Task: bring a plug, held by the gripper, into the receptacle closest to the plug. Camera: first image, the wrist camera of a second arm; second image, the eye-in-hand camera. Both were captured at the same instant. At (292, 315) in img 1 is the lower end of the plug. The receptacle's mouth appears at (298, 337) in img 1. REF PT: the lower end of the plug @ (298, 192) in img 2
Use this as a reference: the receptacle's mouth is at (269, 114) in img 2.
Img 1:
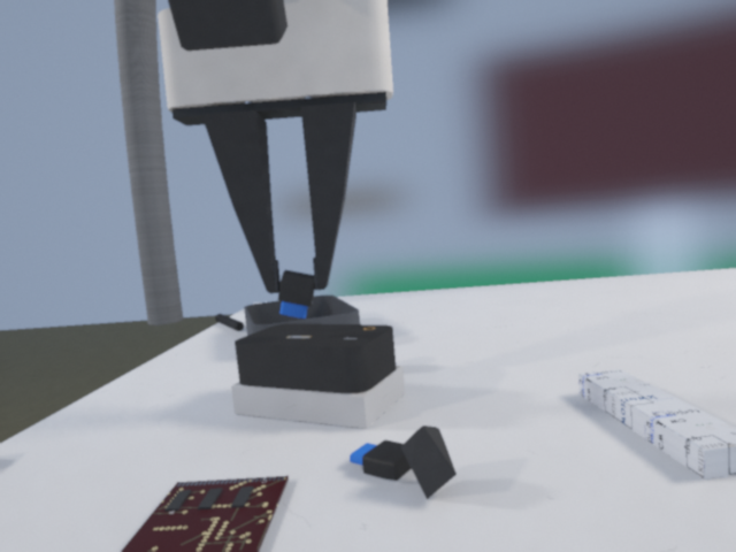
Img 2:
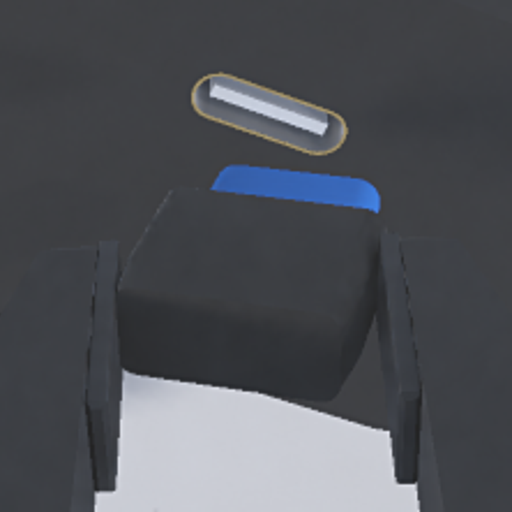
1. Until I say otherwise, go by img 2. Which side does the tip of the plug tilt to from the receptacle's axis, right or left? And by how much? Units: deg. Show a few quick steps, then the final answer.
Tip at (298, 192)
20 mm back along its center line: (245, 302)
If it were straight, that would be at (311, 333)
The difference has a component of 62.9 px left
At about 11.74 px/mm, that's 62.9 / 11.74 = 5.4 mm
Its tail end leans asin(5.4 / 20) = 16° that way, so its tip points right
Final answer: right, 16 deg

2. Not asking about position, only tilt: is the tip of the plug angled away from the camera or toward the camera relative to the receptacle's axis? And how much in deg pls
away, 9 deg

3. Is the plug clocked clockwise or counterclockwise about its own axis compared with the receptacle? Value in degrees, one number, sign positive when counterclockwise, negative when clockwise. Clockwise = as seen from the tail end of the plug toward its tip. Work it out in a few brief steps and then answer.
Across its tip, its midline runs from (218, 183) to (379, 201)
Matched to the receptacle, that would run from (225, 152) to (370, 232)
So it's rolled about 25° counterclockwise
Final answer: 25
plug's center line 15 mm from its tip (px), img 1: (296, 292)
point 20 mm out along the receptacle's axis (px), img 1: (295, 305)
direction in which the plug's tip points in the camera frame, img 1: [-0.19, 0.95, 0.25]
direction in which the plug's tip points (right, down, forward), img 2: [0.26, -0.39, 0.88]
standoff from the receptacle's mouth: 13.7 mm
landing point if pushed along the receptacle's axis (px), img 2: (290, 111)
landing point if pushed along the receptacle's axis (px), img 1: (295, 337)

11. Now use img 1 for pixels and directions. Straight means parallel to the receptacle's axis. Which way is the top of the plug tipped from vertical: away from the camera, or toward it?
toward

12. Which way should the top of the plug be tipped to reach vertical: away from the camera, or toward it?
away

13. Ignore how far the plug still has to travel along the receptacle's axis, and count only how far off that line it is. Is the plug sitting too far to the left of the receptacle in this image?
Yes

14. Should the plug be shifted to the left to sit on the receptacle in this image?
No

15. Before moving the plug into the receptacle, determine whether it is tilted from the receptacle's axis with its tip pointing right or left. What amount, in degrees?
left, 14 deg

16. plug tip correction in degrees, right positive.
14
